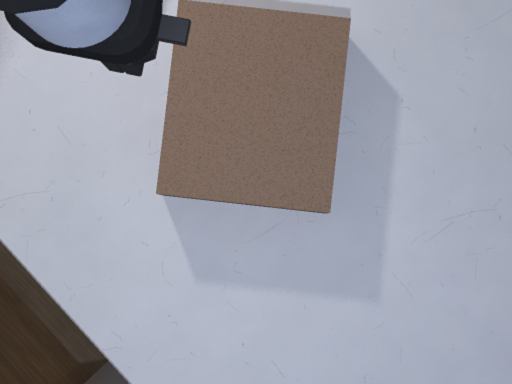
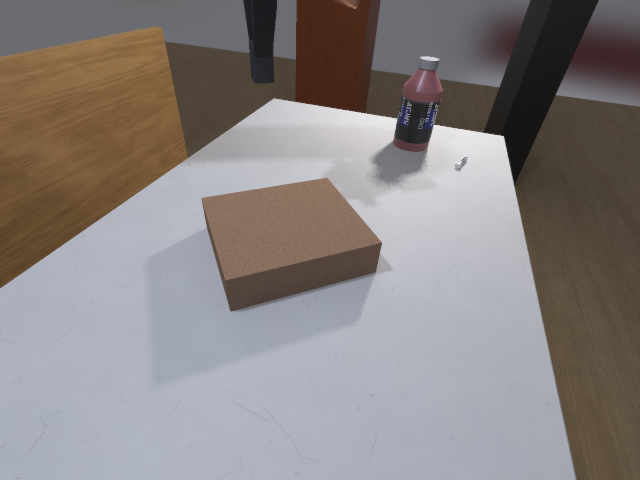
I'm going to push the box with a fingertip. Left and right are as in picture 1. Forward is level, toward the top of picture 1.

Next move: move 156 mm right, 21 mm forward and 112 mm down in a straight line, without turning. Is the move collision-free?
Yes.
